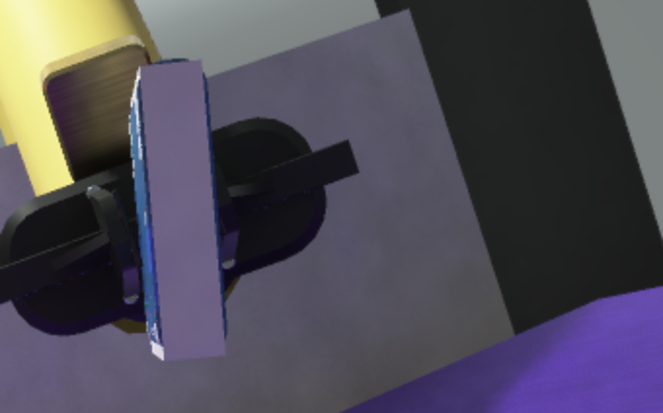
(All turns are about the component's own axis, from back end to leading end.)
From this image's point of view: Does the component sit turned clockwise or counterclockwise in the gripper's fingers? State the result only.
Clockwise
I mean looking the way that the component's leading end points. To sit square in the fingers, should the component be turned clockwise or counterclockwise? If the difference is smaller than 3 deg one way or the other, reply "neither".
Clockwise
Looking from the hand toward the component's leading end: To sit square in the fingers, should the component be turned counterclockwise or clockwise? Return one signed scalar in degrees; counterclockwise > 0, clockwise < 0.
-14
